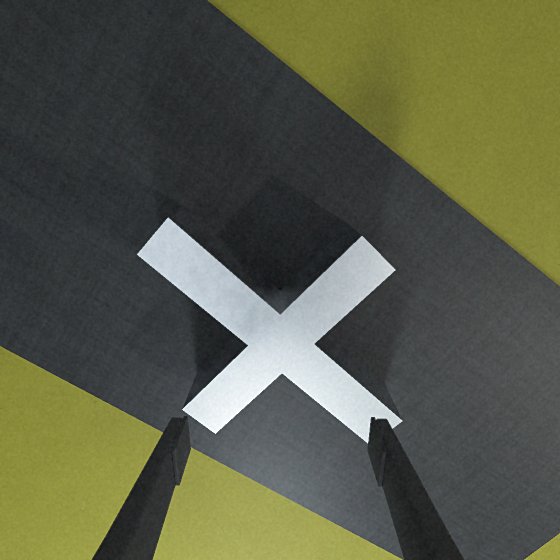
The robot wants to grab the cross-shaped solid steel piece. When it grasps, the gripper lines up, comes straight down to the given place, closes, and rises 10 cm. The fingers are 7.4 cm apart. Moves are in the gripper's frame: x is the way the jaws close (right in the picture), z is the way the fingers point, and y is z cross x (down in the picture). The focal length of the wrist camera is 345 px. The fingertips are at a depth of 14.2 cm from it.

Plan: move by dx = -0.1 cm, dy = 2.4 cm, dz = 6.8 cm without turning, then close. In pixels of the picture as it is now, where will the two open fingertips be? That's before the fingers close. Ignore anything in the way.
(218, 382) and (337, 382)

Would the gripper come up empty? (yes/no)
yes

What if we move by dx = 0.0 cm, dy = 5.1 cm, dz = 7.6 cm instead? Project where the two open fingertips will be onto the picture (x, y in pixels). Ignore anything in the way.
(223, 410) and (334, 410)

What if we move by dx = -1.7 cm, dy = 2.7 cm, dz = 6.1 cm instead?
(189, 393) and (312, 394)

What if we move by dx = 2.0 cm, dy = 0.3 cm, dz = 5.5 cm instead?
(250, 365) and (380, 366)

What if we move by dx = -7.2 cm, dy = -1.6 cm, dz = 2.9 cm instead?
(52, 360) and (207, 361)

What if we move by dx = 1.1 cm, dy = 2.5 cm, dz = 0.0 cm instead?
(219, 478) and (389, 479)

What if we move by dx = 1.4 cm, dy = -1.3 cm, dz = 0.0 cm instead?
(220, 407) and (405, 408)

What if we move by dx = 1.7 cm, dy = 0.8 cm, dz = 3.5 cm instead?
(240, 395) and (384, 395)

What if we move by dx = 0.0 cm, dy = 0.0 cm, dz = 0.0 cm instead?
(188, 432) and (367, 433)
